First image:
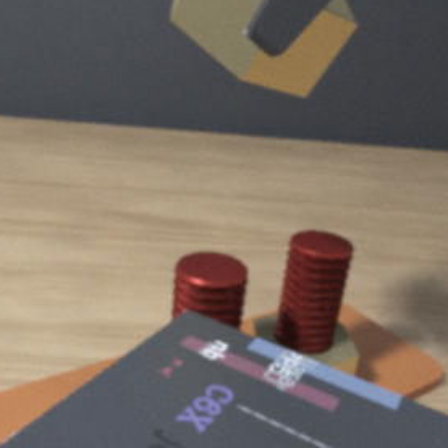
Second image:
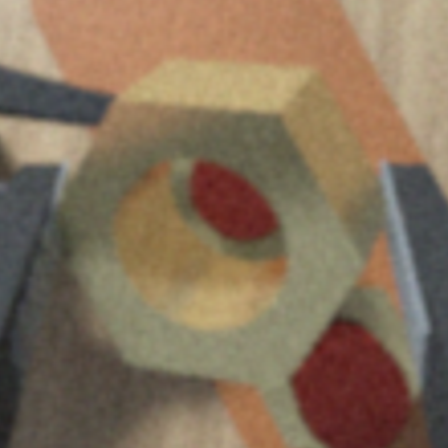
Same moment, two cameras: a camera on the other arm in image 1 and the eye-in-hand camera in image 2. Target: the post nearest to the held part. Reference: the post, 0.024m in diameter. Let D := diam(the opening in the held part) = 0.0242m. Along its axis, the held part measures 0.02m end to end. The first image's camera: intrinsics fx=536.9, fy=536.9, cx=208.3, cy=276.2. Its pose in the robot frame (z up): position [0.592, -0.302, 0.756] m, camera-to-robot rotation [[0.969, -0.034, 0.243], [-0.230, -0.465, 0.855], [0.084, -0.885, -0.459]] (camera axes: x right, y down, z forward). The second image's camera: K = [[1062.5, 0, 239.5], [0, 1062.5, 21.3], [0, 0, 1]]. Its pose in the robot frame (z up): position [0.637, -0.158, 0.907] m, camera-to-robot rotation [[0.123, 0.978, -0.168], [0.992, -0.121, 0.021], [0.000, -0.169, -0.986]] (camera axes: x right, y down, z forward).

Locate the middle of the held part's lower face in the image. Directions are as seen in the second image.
(245, 187)

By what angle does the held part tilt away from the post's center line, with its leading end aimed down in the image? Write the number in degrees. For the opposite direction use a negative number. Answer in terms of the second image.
-23

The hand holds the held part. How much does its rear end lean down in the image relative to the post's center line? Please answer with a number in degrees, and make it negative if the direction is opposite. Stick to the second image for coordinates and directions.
23

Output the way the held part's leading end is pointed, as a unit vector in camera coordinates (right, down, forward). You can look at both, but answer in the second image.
[0.30, -0.23, 0.92]

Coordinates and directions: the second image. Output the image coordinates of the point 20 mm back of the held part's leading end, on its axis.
(200, 244)

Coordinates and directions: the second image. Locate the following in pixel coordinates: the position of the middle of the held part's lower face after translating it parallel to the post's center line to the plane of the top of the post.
(243, 192)

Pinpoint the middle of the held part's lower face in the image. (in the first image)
(239, 43)

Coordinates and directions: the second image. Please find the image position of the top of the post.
(245, 185)

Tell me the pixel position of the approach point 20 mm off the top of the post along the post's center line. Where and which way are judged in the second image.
(245, 183)

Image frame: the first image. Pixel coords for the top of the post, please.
(212, 266)

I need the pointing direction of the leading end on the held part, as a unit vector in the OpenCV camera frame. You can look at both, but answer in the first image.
[-0.49, 0.62, 0.61]

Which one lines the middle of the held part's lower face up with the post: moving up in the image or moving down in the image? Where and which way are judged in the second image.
up

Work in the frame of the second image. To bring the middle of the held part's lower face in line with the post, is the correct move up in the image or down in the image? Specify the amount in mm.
up, 1.4 mm

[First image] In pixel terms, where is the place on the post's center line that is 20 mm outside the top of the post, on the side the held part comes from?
(218, 205)

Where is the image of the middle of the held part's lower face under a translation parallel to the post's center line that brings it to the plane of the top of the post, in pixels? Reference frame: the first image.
(216, 266)

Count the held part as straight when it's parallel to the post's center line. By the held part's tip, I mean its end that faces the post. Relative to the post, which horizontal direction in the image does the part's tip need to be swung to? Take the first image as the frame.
Right

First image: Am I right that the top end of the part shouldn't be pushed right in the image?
Yes
